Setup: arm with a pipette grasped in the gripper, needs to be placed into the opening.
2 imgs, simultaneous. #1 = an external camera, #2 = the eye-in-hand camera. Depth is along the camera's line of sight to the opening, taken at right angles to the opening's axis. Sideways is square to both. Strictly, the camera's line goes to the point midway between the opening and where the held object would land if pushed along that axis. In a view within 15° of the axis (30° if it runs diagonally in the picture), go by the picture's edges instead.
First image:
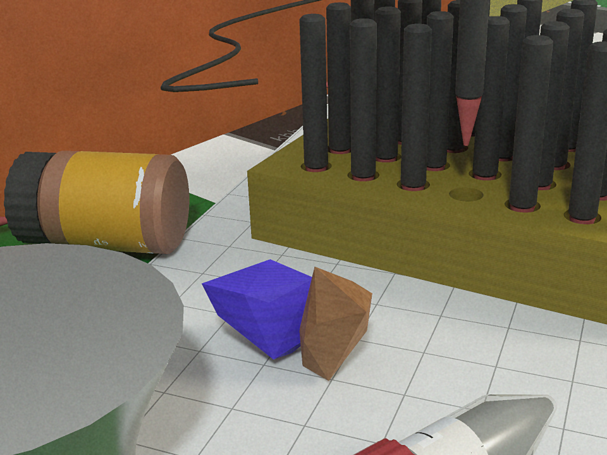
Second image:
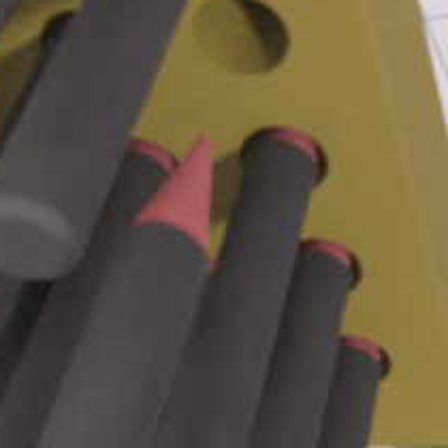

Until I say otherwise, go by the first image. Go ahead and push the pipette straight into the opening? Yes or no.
Yes. It's lined up and straight, so push it straight in.
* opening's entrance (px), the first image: (466,194)
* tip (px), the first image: (466,144)
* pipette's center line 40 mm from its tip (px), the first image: (473,20)
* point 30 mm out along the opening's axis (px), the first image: (471,107)
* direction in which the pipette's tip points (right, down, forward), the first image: [0.03, 0.89, 0.45]
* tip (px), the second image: (205,140)
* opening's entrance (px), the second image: (240,35)
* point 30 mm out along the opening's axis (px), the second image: (176,215)
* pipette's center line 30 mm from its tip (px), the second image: (127,356)
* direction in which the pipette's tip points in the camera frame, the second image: [0.10, -0.69, 0.72]
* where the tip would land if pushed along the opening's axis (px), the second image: (239,44)
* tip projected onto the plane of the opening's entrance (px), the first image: (463,193)
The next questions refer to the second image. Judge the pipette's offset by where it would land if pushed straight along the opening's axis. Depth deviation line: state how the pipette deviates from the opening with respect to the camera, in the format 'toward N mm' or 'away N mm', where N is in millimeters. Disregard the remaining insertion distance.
away 1.3 mm
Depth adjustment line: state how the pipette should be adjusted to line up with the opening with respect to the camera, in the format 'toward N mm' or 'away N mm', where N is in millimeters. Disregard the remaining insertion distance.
toward 1.3 mm
